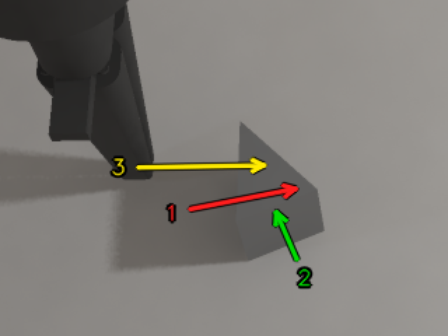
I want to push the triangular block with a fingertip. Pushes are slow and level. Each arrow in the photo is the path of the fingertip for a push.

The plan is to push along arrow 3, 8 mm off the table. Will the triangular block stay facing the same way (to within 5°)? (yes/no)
no
